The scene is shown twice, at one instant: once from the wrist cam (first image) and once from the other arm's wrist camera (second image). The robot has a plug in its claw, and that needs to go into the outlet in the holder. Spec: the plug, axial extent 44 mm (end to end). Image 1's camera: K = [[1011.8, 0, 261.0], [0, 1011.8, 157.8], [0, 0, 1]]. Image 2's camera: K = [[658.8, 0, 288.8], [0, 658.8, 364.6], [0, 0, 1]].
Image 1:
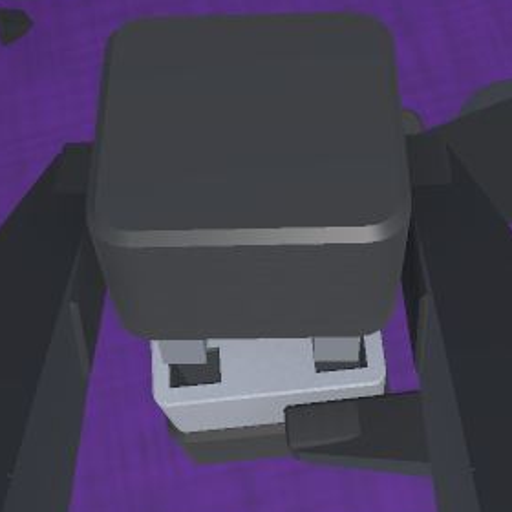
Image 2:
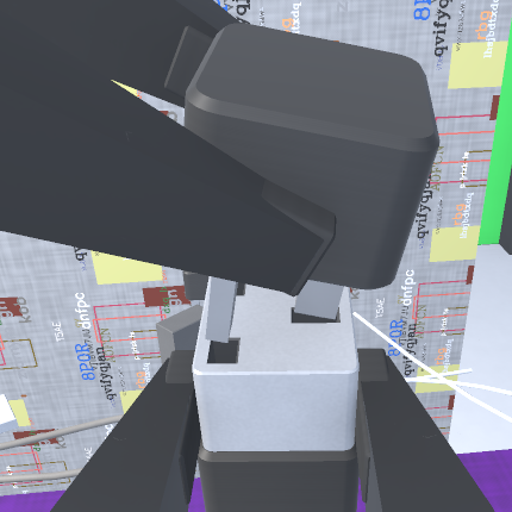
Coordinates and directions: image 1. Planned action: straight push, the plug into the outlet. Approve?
No. Swing the plug's rear end 5 degrees to the left and 10 degrees nearer to the camera, pivoting on its tip. Turn it 4 degrees anticlockwise, as seen from its rear end. Then guide it straight in.

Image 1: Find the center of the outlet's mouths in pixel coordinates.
x=261, y=299

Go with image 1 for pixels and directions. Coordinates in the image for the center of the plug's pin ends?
x=260, y=294

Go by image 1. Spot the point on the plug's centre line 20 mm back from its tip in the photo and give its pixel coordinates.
x=255, y=222

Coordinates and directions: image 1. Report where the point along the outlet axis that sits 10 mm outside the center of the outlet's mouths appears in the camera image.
x=255, y=278

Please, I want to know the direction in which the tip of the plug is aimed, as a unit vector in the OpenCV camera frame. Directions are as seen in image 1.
[0.03, 0.60, 0.80]

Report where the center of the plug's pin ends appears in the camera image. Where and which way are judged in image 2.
x=276, y=304

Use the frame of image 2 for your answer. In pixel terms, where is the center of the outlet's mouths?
x=277, y=315

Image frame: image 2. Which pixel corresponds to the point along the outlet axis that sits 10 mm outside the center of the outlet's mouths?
x=275, y=271

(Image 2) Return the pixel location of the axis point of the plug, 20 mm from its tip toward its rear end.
x=293, y=213

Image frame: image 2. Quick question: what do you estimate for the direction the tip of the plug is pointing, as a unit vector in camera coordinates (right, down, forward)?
[-0.16, 0.72, 0.67]

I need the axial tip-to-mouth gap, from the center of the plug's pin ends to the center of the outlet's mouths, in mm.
3 mm

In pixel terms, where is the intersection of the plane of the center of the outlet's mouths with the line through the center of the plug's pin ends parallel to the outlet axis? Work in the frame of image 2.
x=277, y=315

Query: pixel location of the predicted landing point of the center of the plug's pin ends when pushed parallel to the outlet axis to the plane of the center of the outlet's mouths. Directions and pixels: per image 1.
x=261, y=299

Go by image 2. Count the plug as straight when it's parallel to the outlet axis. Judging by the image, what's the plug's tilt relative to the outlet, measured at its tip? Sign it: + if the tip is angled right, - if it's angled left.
-10°
